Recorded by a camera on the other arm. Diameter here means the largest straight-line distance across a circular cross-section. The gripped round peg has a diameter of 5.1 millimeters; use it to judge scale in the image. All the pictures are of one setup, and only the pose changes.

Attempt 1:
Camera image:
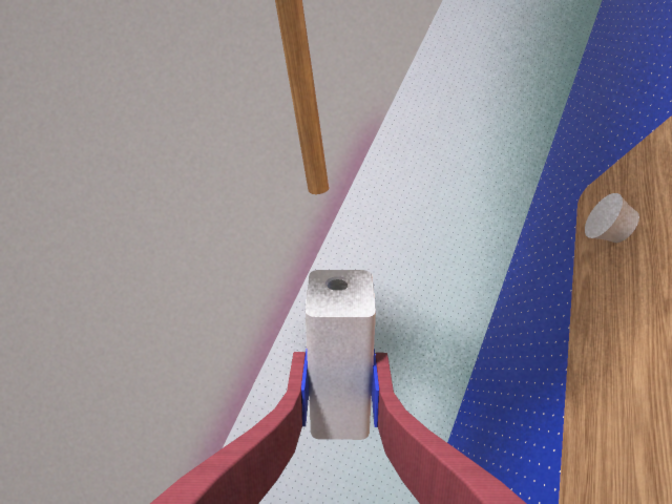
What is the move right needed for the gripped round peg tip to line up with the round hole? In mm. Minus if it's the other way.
+5
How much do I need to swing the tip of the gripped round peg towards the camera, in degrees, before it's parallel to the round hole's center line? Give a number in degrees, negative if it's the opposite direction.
+7
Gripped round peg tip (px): (318, 189)
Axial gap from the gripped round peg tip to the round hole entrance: 25 mm

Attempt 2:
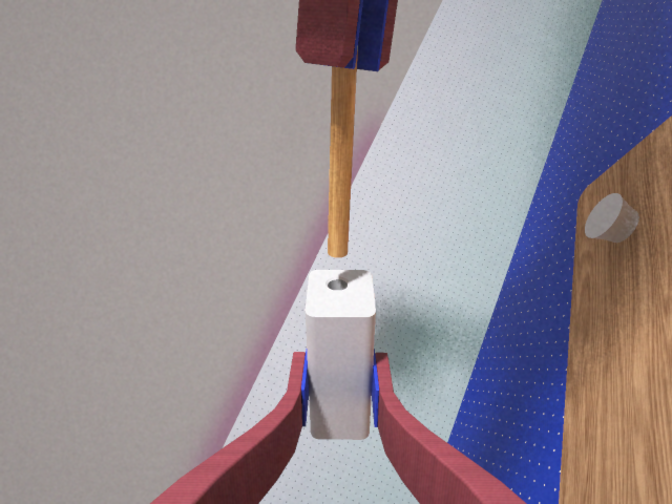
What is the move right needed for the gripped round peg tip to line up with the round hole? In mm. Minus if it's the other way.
0
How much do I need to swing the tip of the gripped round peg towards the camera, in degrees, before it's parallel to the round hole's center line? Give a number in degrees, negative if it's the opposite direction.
+1
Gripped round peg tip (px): (337, 252)
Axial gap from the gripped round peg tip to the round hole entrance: 9 mm

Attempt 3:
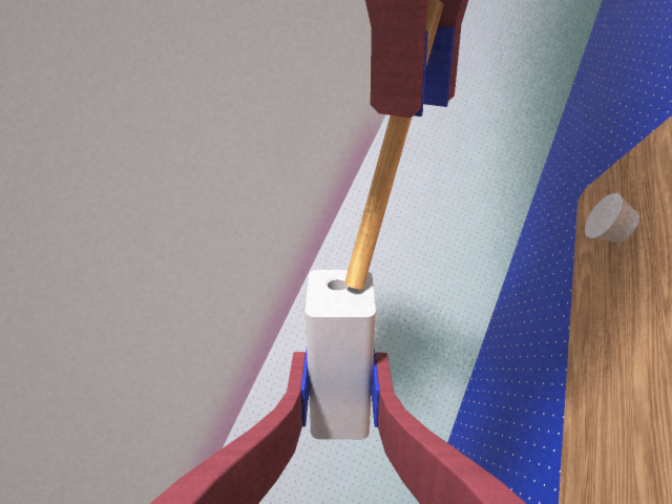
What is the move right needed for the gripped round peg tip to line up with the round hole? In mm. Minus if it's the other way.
-4
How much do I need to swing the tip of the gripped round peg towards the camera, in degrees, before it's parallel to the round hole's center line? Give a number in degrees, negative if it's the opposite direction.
-19
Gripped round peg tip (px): (353, 285)
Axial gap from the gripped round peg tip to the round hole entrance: 2 mm

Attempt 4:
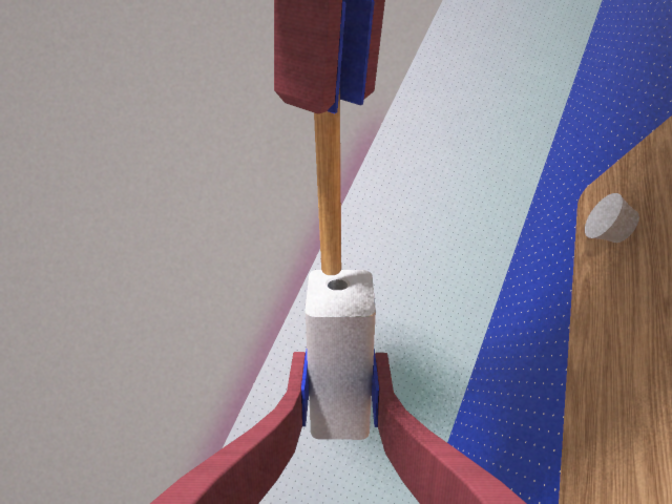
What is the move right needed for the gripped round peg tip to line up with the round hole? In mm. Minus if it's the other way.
+2
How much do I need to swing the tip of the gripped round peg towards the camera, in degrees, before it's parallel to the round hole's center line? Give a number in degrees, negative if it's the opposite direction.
+11
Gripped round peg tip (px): (331, 268)
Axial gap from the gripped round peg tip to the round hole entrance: 6 mm

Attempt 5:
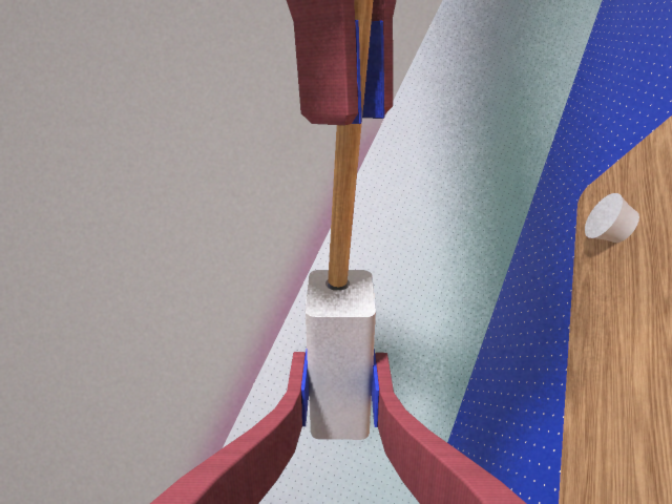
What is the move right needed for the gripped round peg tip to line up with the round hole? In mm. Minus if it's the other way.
0
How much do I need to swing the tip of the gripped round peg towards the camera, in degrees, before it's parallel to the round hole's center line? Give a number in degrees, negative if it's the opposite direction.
+8
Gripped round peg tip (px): (337, 280)
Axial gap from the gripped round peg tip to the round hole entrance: 1 mm

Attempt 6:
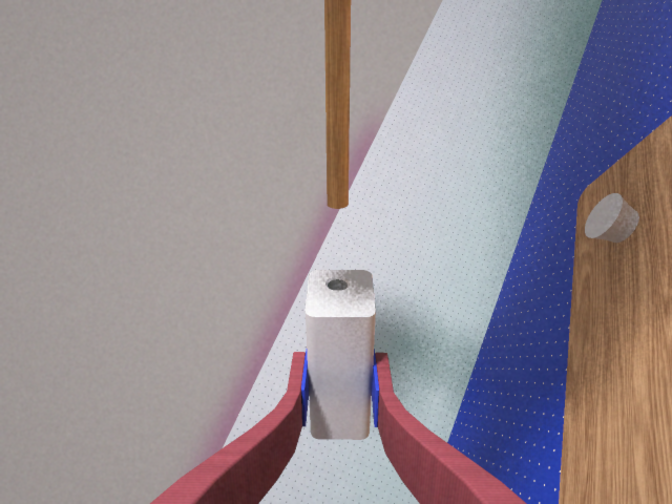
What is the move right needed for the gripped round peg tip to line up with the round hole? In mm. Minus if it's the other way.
0
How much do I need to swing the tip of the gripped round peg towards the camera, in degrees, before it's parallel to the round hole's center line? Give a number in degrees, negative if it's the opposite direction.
0
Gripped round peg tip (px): (337, 204)
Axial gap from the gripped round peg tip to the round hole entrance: 23 mm

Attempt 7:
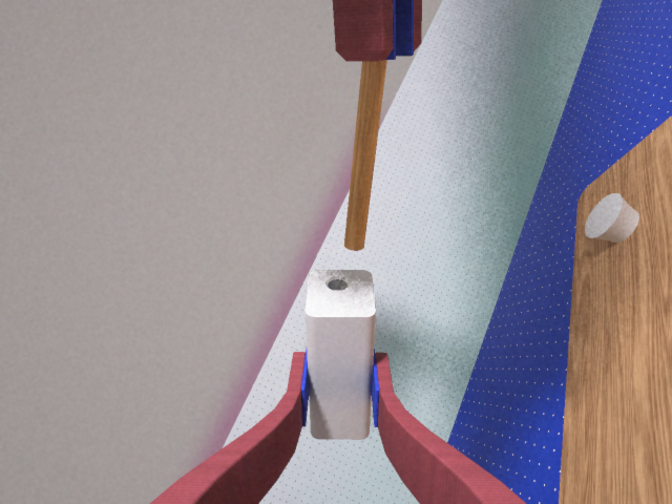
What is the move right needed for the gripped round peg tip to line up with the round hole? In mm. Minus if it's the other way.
-4
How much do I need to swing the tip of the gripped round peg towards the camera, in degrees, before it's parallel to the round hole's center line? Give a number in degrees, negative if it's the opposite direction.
-1
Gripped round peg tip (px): (354, 245)
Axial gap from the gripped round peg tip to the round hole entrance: 11 mm

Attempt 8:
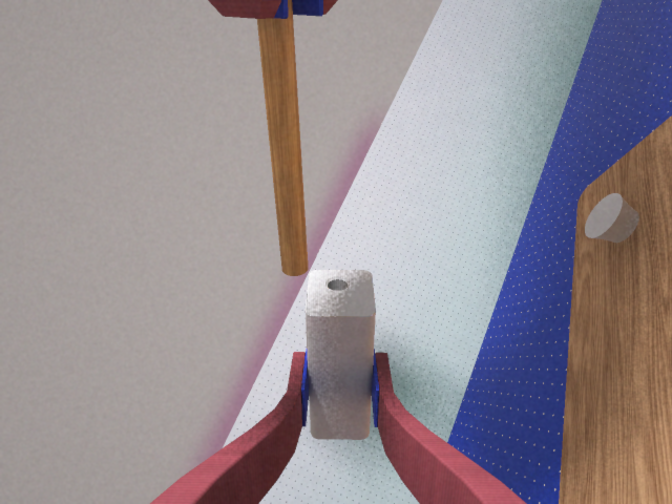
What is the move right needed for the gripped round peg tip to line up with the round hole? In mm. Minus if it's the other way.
+9
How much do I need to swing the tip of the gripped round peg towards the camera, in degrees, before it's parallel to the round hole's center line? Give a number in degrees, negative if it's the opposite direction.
+3
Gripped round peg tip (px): (295, 268)
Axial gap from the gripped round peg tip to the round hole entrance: 21 mm
